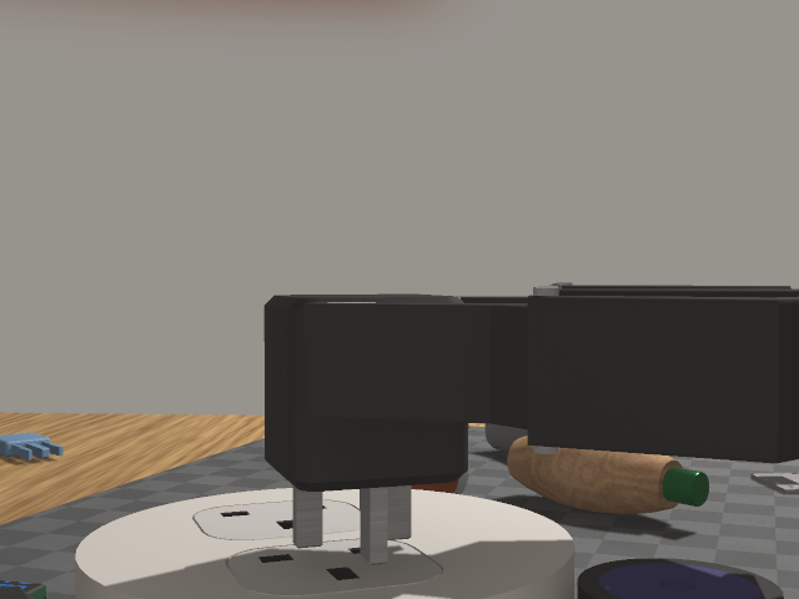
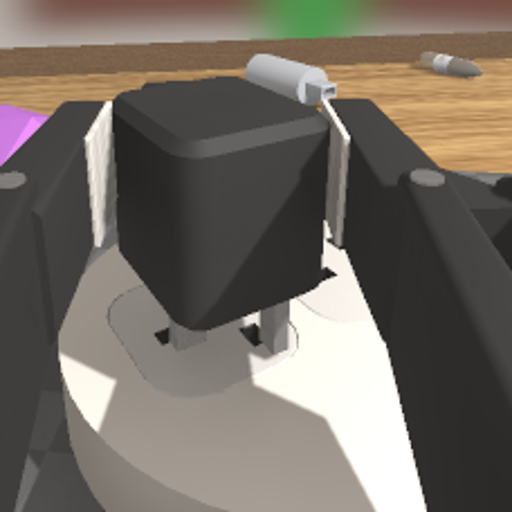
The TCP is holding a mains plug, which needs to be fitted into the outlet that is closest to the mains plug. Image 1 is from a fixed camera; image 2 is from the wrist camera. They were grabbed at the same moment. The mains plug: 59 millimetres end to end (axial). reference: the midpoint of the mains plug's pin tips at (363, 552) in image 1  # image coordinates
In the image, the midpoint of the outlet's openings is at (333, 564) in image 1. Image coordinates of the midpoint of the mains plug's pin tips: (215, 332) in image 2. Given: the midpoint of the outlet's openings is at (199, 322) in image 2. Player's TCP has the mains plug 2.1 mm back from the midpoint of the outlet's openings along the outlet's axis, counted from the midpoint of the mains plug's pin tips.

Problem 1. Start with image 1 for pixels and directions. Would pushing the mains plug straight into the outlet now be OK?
No. Move the mains plug 7.1 mm left and 2.5 mm toward the camera. Then guide it straight in.
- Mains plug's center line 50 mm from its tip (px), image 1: (363, 335)
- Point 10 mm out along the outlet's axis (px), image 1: (332, 521)
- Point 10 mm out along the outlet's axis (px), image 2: (199, 290)
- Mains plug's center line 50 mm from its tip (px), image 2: (213, 143)
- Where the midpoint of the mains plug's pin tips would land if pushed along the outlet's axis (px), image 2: (215, 339)
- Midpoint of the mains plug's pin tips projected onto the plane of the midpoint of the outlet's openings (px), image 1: (363, 561)
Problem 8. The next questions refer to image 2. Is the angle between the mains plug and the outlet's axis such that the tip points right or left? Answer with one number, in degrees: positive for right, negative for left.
0.0
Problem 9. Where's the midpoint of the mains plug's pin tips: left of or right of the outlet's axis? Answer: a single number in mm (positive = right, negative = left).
4.0
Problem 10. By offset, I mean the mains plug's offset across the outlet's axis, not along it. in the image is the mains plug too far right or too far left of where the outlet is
too far right
